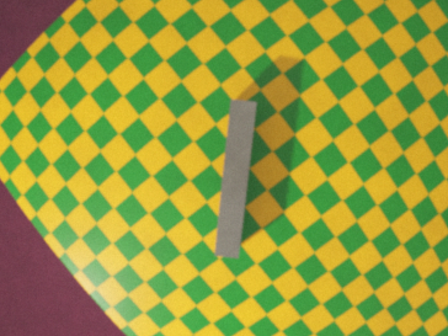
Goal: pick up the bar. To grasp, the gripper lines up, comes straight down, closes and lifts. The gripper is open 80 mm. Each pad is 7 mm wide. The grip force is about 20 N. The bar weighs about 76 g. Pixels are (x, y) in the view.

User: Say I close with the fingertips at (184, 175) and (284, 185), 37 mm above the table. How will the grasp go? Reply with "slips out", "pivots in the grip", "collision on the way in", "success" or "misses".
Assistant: misses
